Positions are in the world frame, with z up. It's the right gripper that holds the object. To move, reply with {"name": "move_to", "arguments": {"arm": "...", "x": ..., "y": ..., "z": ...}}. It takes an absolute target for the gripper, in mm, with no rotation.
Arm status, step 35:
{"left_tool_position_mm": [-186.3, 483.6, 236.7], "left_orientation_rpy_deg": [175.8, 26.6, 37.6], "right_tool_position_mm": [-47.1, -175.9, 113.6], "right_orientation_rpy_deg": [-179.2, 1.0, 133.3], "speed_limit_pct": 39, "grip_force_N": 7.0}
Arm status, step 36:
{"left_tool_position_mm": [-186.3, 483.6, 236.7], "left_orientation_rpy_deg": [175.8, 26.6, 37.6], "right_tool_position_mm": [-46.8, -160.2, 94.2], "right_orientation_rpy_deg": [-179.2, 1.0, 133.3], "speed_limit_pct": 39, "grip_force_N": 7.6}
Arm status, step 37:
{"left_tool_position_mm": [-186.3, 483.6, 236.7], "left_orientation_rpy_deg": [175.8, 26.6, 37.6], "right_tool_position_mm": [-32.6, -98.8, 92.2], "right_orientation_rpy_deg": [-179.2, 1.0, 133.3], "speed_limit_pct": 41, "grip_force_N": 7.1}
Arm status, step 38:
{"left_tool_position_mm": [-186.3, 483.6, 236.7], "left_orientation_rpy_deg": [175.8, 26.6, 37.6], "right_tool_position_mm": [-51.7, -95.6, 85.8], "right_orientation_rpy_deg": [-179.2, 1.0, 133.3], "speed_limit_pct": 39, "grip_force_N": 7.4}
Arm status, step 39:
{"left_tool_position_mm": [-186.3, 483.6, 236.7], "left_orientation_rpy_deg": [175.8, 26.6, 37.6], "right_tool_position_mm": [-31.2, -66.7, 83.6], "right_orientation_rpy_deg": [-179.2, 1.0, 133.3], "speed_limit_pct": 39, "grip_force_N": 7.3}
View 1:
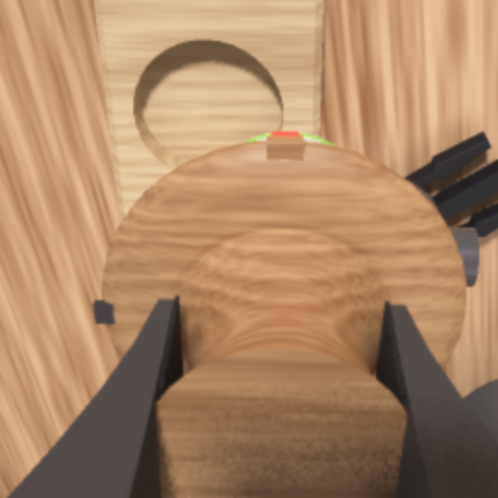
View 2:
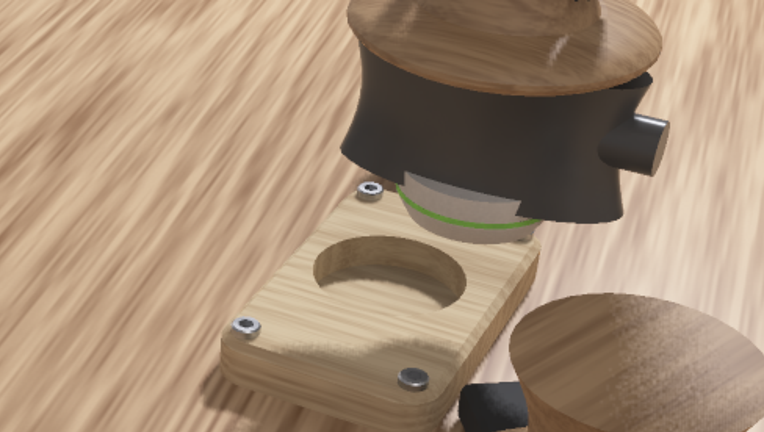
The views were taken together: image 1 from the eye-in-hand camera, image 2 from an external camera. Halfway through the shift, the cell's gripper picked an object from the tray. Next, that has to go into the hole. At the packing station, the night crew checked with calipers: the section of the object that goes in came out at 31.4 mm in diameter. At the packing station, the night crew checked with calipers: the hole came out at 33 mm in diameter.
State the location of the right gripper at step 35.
[-47.1, -175.9, 113.6]
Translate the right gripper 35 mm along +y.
{"name": "move_to", "arguments": {"arm": "right", "x": -31.2, "y": -31.7, "z": 83.6}}
